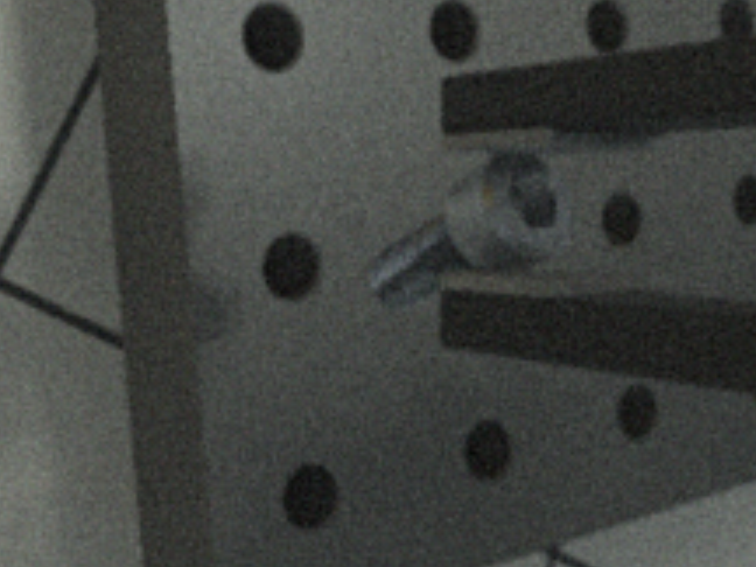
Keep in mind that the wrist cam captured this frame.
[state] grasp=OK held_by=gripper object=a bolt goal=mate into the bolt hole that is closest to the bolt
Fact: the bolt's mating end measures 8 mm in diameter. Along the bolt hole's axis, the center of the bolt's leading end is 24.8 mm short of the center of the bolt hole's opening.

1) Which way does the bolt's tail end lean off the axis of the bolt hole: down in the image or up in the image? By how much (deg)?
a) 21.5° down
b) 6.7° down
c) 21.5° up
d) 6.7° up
c
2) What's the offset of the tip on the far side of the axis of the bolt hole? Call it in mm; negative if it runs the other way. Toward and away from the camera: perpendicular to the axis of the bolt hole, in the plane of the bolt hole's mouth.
-0.7
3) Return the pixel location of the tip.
(392, 281)
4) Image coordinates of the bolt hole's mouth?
(293, 267)
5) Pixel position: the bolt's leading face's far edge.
(418, 283)
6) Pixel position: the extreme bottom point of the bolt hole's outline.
(290, 300)
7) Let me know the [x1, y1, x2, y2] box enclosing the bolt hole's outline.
[264, 234, 320, 300]
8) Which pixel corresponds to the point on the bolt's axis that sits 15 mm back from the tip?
(466, 238)
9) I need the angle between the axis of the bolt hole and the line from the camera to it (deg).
31.1
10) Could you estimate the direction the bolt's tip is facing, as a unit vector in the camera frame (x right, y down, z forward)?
[-0.51, 0.39, 0.77]
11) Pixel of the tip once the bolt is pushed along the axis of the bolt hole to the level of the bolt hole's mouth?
(288, 272)
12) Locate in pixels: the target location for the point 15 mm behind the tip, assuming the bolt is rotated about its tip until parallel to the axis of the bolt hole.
(471, 288)
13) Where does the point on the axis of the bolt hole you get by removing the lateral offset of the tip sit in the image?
(398, 276)
